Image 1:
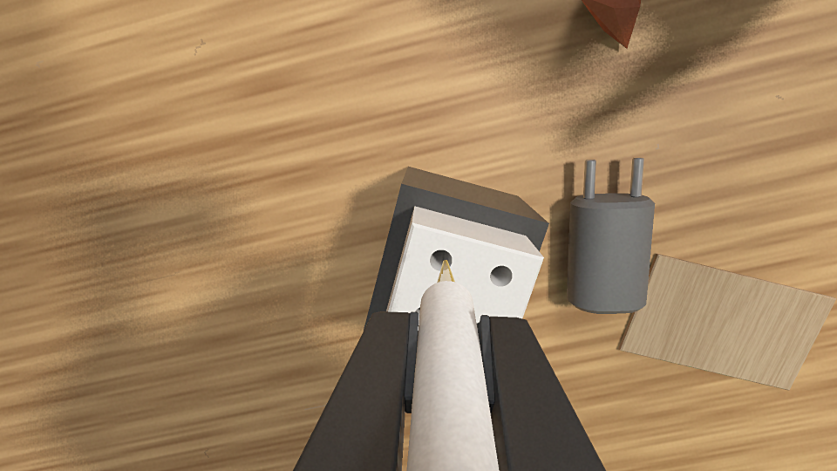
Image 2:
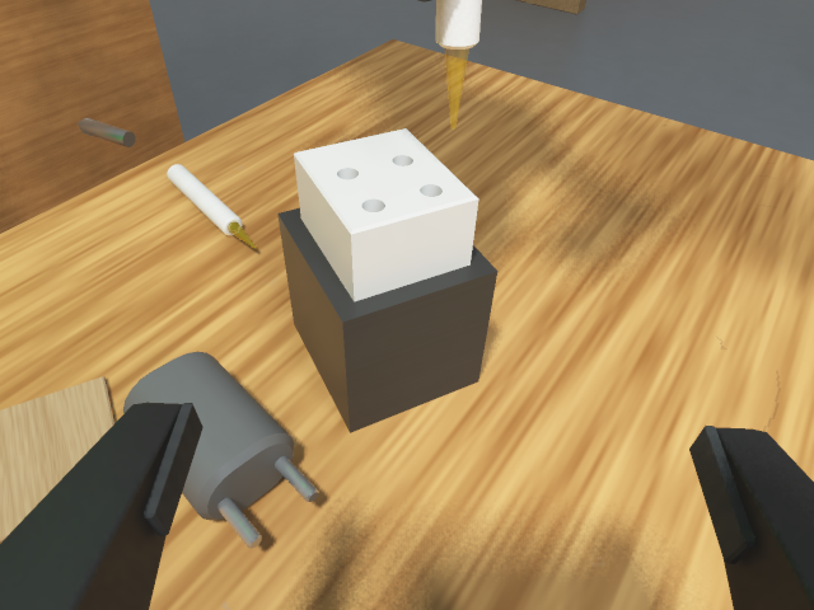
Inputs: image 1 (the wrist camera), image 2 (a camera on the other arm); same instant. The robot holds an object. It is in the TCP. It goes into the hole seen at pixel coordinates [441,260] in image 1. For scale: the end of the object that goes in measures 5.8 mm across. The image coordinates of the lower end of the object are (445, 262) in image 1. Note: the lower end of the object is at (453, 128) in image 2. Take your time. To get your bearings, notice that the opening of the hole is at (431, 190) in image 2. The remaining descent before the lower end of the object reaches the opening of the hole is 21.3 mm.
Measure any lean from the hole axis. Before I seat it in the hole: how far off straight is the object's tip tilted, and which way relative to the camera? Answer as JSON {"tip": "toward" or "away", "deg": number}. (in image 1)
{"tip": "toward", "deg": 4.1}

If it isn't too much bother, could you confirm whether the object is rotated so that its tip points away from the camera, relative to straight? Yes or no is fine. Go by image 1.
No

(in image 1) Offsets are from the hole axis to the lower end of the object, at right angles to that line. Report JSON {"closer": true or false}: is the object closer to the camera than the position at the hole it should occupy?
{"closer": true}

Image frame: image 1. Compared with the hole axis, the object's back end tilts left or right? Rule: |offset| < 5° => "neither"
neither

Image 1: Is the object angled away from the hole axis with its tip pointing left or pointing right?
Right
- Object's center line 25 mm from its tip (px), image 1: (447, 316)
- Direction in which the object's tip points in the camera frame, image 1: [0.04, -0.32, 0.95]
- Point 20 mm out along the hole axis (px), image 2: (435, 123)
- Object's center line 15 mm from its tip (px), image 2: (456, 65)
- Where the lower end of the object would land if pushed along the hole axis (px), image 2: (446, 201)
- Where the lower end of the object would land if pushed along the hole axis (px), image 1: (442, 237)

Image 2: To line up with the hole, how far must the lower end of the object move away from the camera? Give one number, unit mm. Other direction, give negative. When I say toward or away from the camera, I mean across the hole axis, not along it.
4.7
